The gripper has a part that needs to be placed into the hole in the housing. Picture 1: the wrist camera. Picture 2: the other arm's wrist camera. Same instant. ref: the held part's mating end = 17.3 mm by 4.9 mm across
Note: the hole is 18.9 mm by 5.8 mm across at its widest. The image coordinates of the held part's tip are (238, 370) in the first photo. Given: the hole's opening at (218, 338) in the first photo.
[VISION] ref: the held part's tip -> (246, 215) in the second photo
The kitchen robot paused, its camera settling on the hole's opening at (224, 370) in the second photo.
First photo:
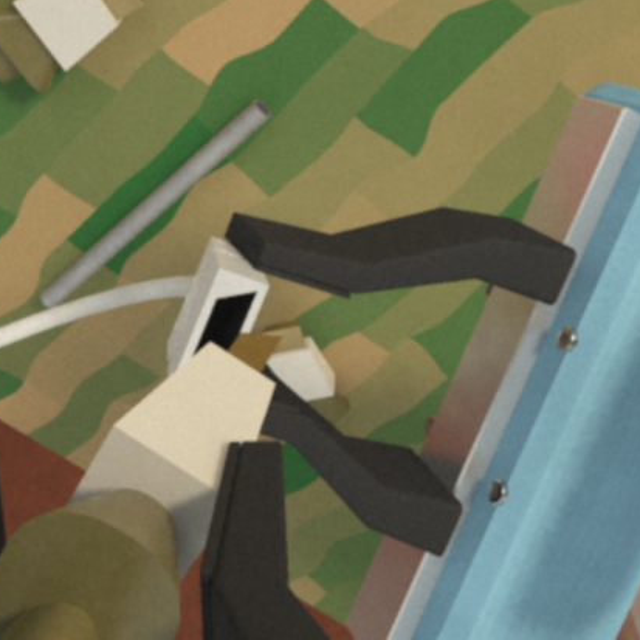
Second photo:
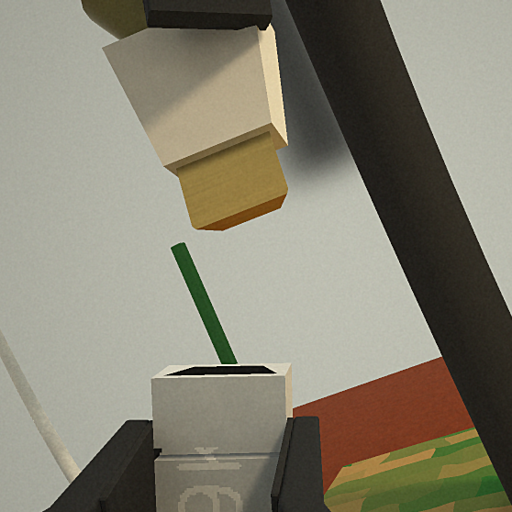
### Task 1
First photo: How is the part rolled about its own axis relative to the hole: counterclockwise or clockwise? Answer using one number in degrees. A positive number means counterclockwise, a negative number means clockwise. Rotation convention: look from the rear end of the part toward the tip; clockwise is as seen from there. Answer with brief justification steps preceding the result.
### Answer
Across its tip, its midline runs from (224, 361) to (253, 380)
Matched to the hole, that would run from (223, 363) to (254, 378)
So it's rolled about 7° clockwise
Final answer: -7
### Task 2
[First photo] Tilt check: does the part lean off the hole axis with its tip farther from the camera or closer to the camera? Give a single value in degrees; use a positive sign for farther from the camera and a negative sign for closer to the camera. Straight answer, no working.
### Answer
-5
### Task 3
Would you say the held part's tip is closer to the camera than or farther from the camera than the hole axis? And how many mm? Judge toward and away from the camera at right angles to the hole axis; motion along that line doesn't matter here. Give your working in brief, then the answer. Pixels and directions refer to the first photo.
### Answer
The first photo: tip at (238, 370), hole at (218, 338)
The second photo: tip at (246, 215), hole at (224, 370)
Let g be the gap along the axis, d the offset away from the first photo's camera, and s the offset to the right in the first photo
s ≈ 1.8 mm
In the first photo it looks 4.8 mm out along the axis: 0.33 g + 0.94 d - 0.02 s = 4.8
In the second photo it looks 25.4 mm out along the axis: 0.97 g - 0.08 d - 0.23 s = 25.4
Solving: g = 26.3 mm, d = -4.1 mm
Final answer: closer, 4.1 mm
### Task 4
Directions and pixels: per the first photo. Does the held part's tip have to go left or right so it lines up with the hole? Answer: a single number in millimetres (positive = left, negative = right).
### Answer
1.8
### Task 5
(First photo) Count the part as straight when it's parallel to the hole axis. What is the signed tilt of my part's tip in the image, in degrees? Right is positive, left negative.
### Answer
26°
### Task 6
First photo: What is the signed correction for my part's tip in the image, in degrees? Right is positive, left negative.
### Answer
-26°
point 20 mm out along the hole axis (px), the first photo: (227, 384)
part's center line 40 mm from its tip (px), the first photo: (97, 584)
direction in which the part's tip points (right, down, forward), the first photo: [0.20, -0.33, 0.92]
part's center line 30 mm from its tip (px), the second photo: (201, 69)
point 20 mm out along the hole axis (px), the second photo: (220, 253)
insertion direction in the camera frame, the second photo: [0.01, 1.00, 0.06]
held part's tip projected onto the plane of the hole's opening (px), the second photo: (250, 368)
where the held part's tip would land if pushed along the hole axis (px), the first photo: (225, 312)
